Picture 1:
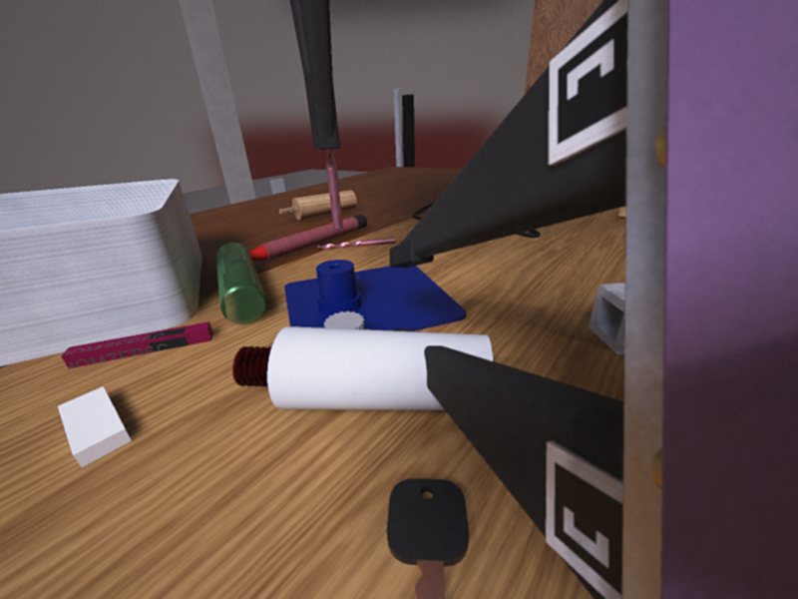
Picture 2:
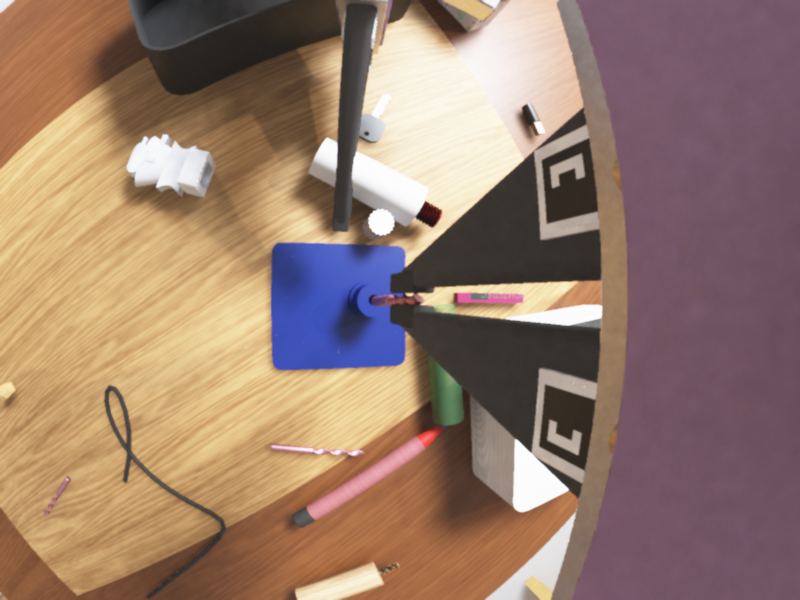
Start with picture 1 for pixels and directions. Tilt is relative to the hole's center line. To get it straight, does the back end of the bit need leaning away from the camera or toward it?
Away from the camera
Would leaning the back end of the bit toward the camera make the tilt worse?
Yes
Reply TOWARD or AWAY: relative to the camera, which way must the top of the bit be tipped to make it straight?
AWAY
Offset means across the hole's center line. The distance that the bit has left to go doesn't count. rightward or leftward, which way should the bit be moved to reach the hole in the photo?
leftward
